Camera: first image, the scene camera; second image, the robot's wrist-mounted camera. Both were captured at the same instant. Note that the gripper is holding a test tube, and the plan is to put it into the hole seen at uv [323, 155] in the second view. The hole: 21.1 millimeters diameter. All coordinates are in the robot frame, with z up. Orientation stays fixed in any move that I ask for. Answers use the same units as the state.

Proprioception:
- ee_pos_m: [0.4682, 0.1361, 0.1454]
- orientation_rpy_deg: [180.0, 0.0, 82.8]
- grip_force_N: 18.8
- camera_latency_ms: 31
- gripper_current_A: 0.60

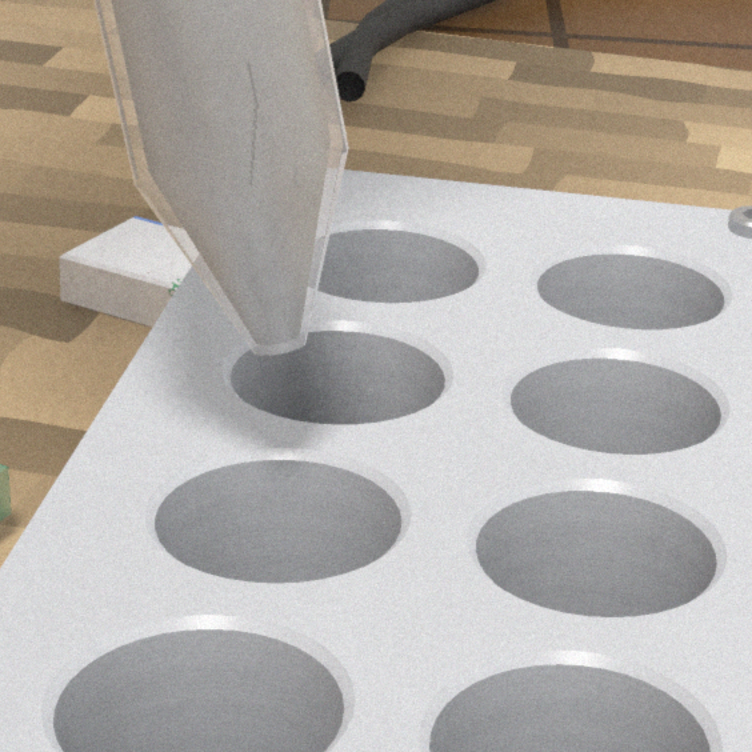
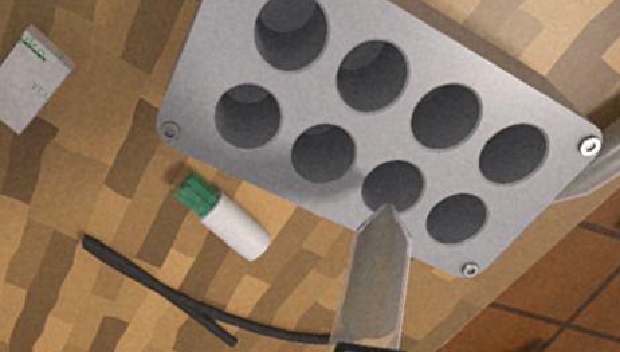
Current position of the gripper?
[0.4682, 0.1361, 0.1454]
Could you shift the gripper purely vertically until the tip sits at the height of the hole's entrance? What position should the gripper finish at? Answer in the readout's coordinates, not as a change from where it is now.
[0.4682, 0.1361, 0.1315]
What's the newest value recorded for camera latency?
31 ms
